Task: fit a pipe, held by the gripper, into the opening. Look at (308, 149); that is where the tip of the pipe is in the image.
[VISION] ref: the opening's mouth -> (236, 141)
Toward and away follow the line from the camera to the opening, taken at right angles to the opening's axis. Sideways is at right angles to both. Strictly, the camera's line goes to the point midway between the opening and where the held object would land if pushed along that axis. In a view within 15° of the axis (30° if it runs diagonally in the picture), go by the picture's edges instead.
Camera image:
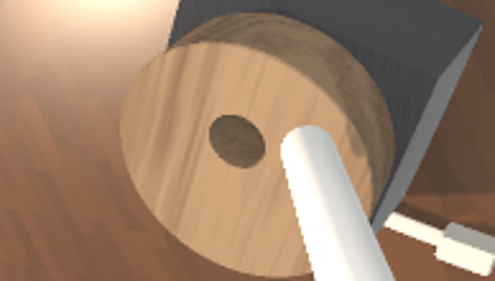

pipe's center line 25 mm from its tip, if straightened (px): (274, 197)

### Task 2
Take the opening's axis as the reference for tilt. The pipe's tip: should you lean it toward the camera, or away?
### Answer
toward

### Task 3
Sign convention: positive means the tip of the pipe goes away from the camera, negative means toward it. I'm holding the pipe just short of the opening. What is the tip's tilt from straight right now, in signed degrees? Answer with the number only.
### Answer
19
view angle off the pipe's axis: 27 deg
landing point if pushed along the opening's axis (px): (316, 136)
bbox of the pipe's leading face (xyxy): [281, 125, 334, 173]

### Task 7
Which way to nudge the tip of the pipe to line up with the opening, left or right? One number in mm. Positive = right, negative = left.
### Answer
-17.0

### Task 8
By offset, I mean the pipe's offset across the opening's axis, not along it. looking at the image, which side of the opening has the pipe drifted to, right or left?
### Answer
right

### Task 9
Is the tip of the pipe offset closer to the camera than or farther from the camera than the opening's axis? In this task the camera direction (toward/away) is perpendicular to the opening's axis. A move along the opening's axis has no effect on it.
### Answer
closer

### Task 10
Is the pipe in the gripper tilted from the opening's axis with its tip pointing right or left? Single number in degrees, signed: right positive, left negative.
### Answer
-20
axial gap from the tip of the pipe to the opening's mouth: 7.6 mm
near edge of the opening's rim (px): (251, 122)
